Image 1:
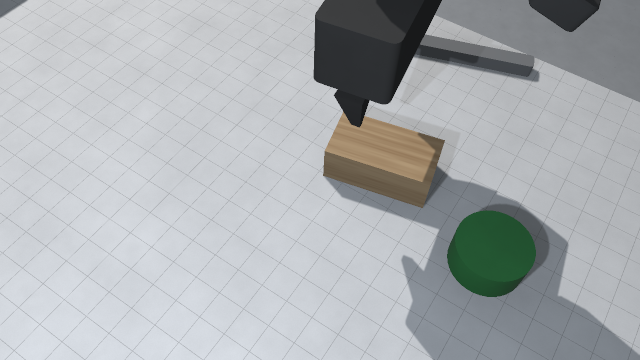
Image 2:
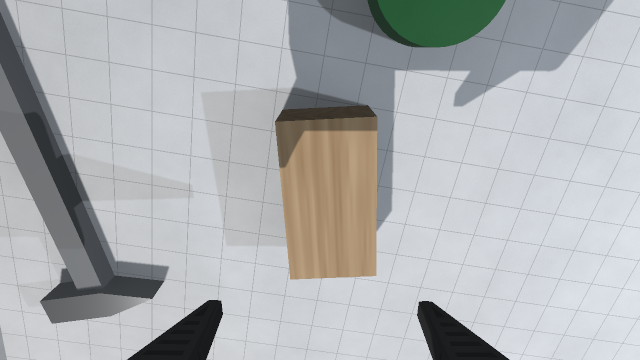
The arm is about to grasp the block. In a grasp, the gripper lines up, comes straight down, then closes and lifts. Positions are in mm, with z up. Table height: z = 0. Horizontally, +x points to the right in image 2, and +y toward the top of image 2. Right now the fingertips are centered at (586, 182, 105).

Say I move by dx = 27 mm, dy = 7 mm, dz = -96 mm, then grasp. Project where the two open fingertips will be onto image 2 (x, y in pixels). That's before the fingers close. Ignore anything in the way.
(297, 201) and (421, 202)

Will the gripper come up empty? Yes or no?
Yes

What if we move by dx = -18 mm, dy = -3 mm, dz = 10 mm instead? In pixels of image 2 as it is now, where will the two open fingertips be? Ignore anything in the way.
(172, 330) and (378, 331)

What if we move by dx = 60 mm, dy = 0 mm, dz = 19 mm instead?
(365, 342) and (588, 344)

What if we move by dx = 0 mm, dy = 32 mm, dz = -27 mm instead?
(230, 213) and (409, 214)
